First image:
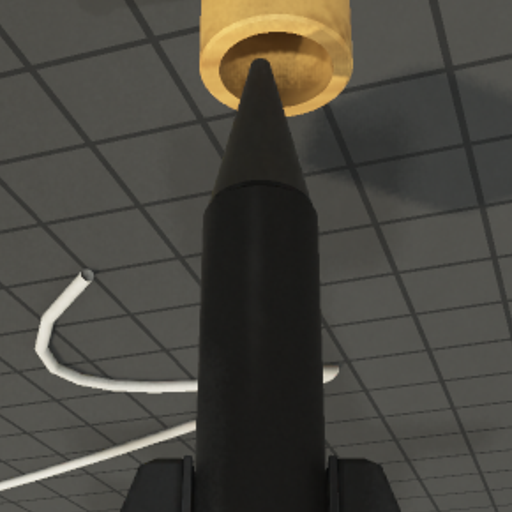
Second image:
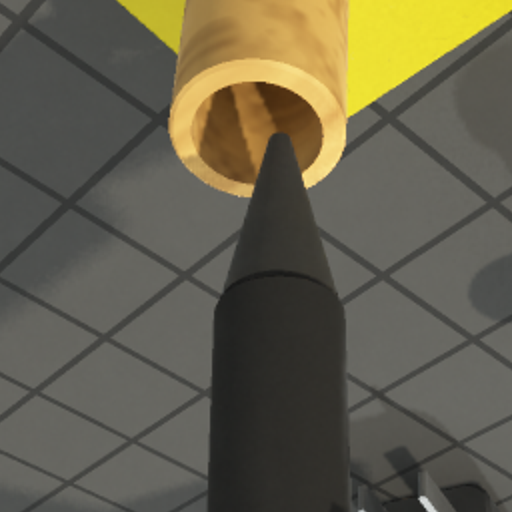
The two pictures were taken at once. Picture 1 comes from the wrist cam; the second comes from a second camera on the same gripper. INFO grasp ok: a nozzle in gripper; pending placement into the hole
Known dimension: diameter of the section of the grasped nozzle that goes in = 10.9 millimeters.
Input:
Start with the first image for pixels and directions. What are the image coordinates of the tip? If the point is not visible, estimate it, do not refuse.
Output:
[260, 65]
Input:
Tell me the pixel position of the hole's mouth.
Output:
[276, 71]
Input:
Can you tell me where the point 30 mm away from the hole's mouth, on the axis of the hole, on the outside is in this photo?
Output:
[279, 309]
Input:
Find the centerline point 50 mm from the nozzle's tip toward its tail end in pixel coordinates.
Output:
[260, 486]
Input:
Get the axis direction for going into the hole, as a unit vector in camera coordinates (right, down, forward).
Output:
[0.00, -0.91, 0.41]
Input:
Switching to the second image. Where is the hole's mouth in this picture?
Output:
[257, 135]
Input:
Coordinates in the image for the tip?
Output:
[279, 140]
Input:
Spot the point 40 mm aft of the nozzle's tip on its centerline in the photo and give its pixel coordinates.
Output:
[279, 503]
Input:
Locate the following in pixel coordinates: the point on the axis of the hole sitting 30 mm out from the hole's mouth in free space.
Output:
[238, 381]
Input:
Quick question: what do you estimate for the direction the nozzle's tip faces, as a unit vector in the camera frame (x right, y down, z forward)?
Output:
[0.00, -0.88, 0.48]
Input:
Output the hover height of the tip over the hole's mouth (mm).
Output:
0.2 mm
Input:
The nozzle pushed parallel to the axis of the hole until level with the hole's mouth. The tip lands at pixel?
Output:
[280, 138]
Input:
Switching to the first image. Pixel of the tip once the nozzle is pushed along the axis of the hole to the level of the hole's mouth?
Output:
[260, 63]
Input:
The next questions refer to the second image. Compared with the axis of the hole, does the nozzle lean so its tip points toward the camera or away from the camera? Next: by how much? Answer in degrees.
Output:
toward, 4°
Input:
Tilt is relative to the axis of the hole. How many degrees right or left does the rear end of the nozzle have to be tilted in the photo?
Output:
3° left.
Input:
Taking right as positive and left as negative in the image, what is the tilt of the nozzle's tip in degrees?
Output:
-3°
